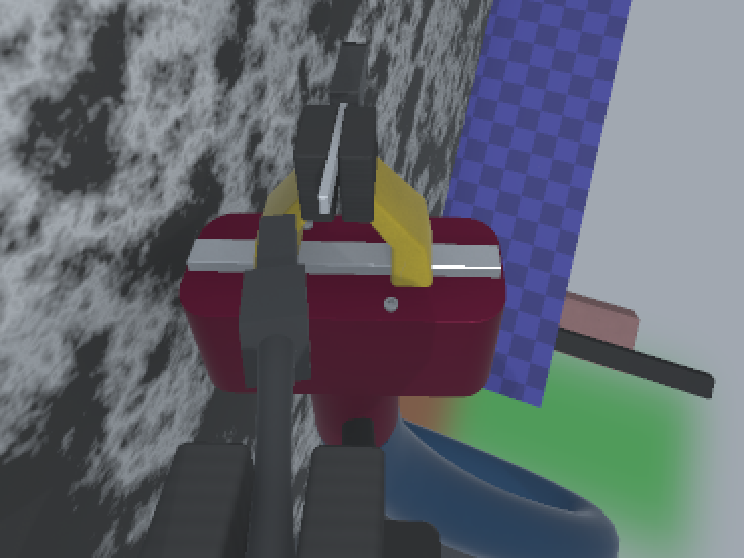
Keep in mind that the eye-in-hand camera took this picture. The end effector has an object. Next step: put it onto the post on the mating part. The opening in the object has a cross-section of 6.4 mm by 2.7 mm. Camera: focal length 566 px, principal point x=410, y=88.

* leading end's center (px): x=279, y=236
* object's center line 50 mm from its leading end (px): x=274, y=410
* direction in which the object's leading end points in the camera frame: [-0.20, -0.34, 0.92]
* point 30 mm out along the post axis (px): x=303, y=302
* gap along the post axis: 6.9 mm
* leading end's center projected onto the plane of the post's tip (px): x=284, y=217
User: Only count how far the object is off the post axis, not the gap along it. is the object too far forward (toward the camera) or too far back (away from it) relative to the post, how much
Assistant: too far back, 6.2 mm
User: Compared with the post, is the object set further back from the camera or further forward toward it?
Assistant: Further back
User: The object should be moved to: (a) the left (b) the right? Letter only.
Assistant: b
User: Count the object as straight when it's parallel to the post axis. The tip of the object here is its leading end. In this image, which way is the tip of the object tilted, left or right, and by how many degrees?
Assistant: Left, 9 degrees
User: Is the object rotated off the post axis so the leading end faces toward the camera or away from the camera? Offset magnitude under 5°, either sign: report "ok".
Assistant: away
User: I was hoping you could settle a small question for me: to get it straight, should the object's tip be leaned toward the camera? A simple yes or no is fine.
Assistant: Yes
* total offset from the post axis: 10.8 mm
